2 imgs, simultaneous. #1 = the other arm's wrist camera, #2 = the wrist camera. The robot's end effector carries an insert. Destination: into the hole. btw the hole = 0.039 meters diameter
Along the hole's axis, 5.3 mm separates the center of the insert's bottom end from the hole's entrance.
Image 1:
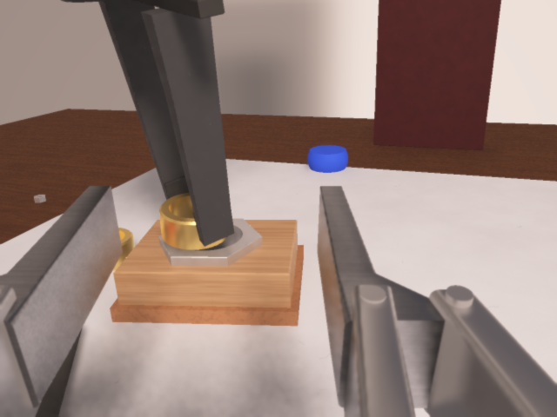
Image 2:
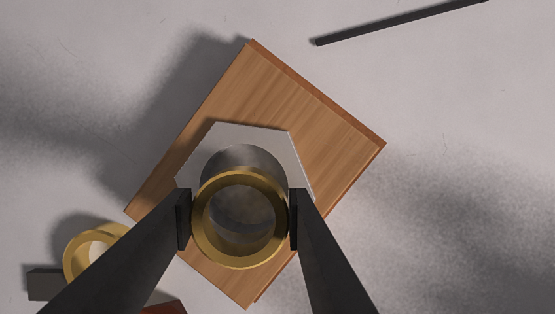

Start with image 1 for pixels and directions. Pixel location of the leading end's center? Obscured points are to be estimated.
[195, 231]

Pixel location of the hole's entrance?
[209, 235]

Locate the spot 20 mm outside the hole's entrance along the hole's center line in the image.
[206, 204]

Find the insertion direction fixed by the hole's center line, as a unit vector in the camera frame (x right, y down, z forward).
[0.04, 0.93, 0.37]

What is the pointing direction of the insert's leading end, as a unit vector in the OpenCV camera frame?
[-0.03, 0.89, 0.46]

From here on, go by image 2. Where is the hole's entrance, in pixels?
[243, 189]

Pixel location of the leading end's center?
[242, 211]

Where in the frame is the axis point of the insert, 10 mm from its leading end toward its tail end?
[240, 217]

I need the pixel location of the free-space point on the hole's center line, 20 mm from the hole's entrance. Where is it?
[232, 197]

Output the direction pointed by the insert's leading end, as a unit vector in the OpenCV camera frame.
[0.00, -0.10, 1.00]

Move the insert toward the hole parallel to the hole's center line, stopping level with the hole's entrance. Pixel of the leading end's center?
[245, 208]

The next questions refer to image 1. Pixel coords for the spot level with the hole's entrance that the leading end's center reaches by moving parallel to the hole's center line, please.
[196, 240]

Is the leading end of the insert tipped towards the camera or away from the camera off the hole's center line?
Away

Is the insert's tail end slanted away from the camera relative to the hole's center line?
No

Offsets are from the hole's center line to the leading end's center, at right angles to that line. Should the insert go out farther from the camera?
Yes

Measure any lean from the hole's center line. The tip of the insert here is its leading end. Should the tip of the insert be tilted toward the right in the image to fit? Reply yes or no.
yes

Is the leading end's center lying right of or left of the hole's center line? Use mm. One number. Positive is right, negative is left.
-7.7

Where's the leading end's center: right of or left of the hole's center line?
Left
